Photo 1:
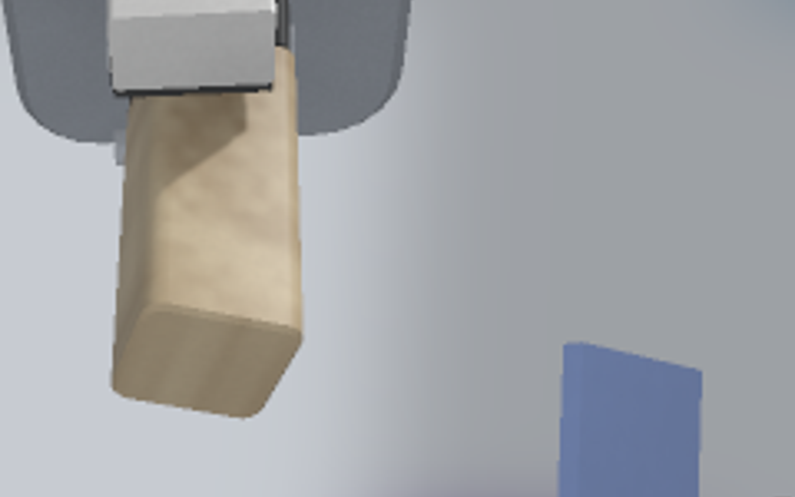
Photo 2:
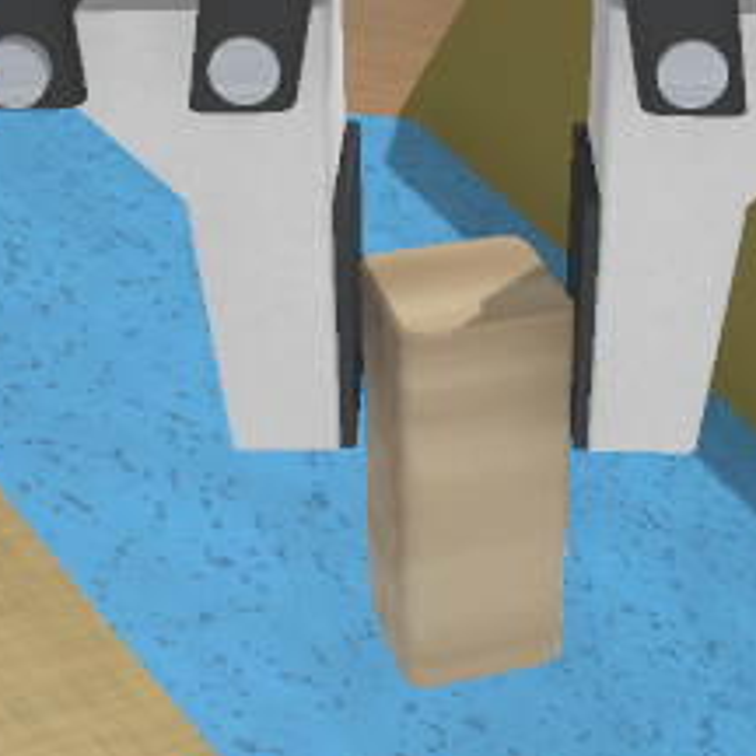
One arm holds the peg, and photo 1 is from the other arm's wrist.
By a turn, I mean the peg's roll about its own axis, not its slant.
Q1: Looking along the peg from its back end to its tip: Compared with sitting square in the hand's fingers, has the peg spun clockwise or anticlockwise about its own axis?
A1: anticlockwise
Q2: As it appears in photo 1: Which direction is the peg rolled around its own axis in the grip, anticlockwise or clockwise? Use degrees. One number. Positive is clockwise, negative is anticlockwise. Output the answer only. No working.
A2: 18
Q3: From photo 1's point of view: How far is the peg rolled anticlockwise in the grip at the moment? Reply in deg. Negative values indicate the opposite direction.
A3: -18
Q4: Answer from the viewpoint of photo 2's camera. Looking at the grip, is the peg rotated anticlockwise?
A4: yes
